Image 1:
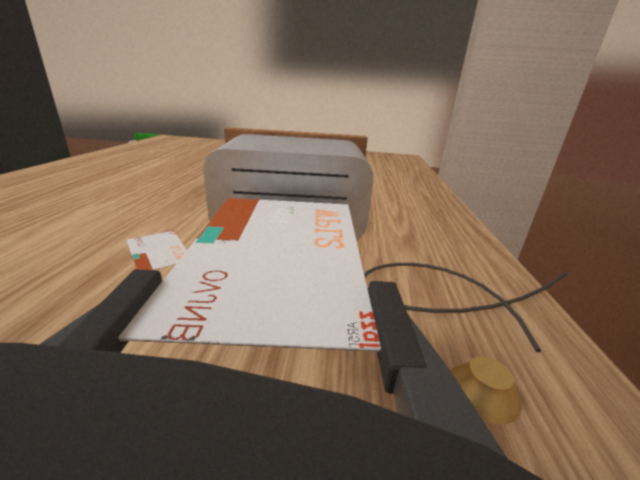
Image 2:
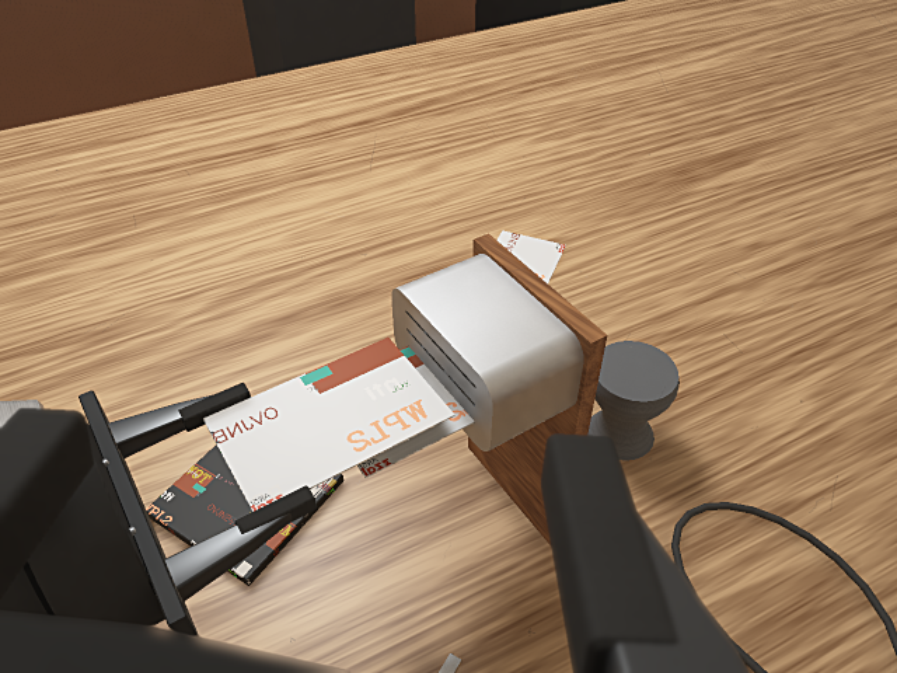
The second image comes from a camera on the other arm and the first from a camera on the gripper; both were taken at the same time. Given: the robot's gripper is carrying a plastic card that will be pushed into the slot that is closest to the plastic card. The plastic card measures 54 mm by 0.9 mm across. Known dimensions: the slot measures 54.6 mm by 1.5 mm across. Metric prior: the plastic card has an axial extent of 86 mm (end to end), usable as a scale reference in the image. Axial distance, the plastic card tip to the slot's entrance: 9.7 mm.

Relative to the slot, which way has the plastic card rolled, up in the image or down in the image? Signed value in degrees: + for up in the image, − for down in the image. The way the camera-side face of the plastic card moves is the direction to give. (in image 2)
0
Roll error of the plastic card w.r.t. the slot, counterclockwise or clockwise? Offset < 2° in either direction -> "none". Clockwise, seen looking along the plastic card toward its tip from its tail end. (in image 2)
none
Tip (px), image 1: (288, 202)
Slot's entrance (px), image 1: (290, 195)
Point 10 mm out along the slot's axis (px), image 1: (288, 202)
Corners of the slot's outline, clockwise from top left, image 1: (234, 190), (345, 196), (344, 199), (234, 193)
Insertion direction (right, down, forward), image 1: [0.00, -0.44, 0.90]
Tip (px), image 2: (420, 374)
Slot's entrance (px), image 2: (439, 365)
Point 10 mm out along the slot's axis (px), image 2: (419, 374)
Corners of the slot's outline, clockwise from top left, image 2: (407, 329), (474, 403), (473, 405), (407, 331)
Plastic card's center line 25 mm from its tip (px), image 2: (368, 398)
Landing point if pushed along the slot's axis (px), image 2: (439, 365)
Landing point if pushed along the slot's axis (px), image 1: (290, 195)
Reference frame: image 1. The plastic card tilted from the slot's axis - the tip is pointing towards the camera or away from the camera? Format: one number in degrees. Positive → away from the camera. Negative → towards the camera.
0
